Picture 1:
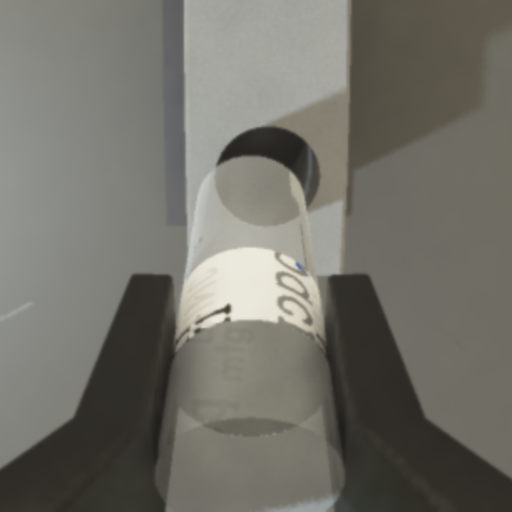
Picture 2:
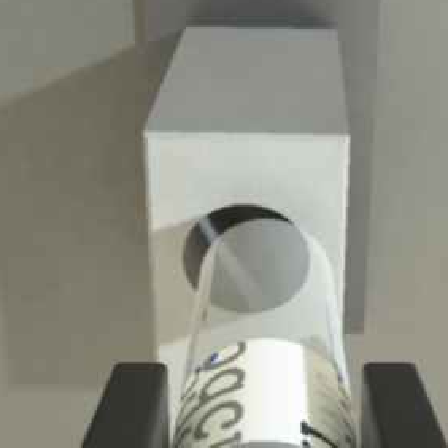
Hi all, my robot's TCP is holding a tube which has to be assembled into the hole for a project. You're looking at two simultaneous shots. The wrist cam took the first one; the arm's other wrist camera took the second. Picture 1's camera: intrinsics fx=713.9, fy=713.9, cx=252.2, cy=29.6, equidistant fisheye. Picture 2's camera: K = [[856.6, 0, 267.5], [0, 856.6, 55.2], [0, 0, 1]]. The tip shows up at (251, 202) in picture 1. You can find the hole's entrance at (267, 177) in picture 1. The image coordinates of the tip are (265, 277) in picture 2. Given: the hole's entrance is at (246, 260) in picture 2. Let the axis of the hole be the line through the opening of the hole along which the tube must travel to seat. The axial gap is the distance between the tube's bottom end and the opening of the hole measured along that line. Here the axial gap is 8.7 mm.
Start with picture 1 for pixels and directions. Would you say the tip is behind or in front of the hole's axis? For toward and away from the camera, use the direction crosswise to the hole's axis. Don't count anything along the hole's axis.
behind
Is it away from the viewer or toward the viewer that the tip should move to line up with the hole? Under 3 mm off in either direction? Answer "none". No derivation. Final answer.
none
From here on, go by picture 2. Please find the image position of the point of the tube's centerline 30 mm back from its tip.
(265, 388)
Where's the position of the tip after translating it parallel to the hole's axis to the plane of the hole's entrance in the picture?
(267, 247)
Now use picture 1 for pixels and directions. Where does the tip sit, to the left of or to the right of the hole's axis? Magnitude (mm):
left, 4 mm
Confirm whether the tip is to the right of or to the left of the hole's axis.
left
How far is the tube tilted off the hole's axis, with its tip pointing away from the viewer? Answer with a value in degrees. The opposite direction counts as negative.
-6.8
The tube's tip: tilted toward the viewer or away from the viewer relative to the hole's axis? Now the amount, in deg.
toward, 6.8°
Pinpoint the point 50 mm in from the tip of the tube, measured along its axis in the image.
(250, 363)
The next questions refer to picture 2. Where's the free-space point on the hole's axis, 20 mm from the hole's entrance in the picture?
(237, 334)
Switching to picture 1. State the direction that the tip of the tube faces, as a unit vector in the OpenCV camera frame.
[0.00, -0.22, 0.97]
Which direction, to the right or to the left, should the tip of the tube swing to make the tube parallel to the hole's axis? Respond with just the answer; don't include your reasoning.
left
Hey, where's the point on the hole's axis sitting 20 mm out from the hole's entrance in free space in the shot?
(273, 209)
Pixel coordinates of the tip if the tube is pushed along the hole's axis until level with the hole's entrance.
(249, 189)
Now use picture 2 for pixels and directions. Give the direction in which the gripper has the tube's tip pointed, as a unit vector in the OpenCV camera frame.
[0.00, -0.22, 0.97]
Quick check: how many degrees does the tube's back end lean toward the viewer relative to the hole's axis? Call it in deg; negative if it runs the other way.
7.4
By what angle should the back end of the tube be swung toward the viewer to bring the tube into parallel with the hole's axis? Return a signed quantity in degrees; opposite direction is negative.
-7.4
